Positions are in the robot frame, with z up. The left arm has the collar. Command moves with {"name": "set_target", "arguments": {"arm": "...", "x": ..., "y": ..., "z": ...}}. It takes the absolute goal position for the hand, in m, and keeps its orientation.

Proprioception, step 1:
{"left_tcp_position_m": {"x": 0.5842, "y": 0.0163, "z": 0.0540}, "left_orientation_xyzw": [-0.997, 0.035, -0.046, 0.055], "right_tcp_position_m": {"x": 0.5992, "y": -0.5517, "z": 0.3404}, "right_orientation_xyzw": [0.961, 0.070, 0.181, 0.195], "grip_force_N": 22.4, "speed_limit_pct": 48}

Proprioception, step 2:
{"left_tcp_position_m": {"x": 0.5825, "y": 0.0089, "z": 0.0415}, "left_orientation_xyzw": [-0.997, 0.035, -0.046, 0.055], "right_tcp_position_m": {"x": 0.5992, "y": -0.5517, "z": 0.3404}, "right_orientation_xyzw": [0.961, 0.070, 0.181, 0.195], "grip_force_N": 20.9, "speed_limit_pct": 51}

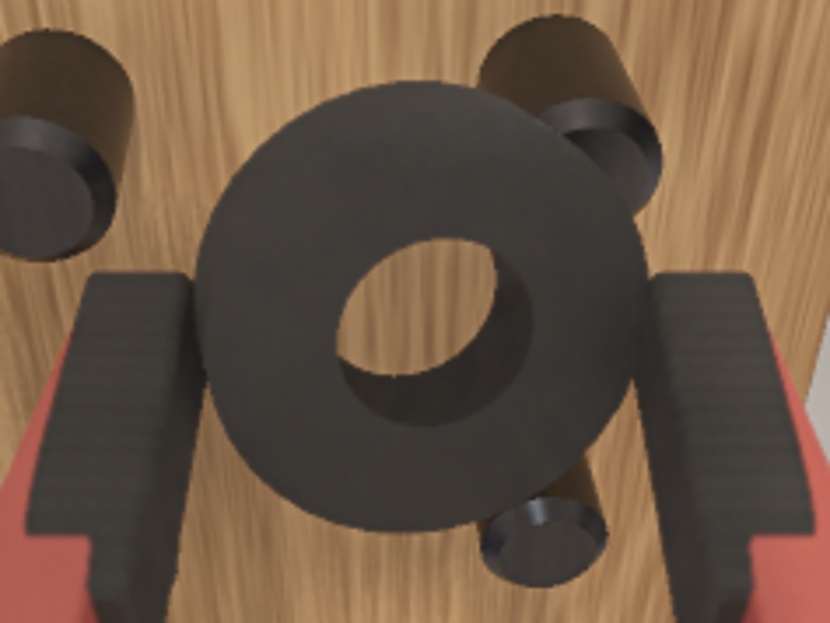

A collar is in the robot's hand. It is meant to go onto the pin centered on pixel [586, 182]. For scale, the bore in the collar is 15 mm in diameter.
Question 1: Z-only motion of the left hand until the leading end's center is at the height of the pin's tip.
{"name": "set_target", "arguments": {"arm": "left", "x": 0.5825, "y": 0.0089, "z": 0.0304}}

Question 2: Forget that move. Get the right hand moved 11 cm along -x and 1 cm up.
{"name": "set_target", "arguments": {"arm": "right", "x": 0.4892, "y": -0.5517, "z": 0.3504}}

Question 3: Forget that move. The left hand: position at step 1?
{"x": 0.5842, "y": 0.0163, "z": 0.0540}
